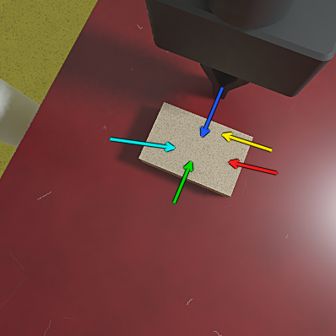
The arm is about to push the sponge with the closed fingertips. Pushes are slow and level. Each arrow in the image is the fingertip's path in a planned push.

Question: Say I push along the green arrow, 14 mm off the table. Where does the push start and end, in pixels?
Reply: From [174, 202] to [190, 162]

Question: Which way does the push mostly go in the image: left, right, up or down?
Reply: up

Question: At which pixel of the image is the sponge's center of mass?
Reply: [196, 150]

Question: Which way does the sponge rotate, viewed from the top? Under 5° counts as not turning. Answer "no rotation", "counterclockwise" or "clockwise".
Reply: no rotation
